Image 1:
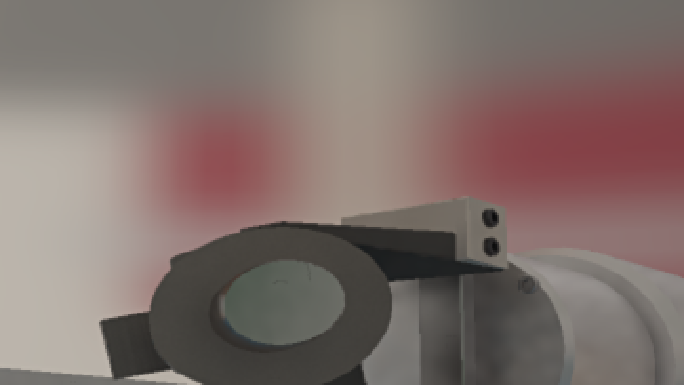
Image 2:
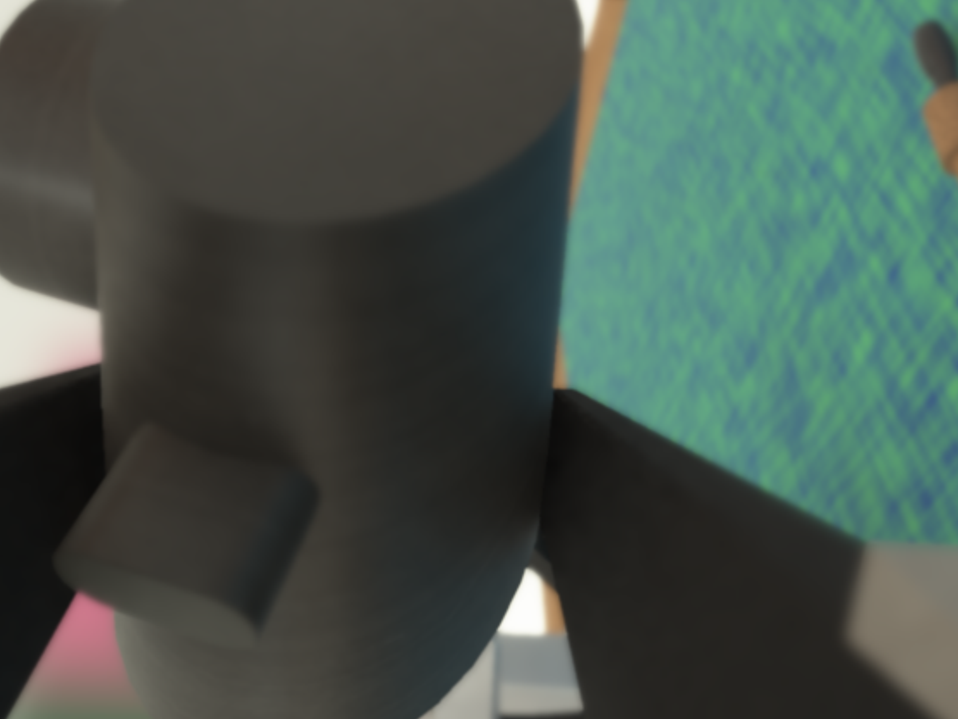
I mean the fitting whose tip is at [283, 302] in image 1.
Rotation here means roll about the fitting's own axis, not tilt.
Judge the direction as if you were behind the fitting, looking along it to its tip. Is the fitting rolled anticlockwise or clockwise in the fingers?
Clockwise
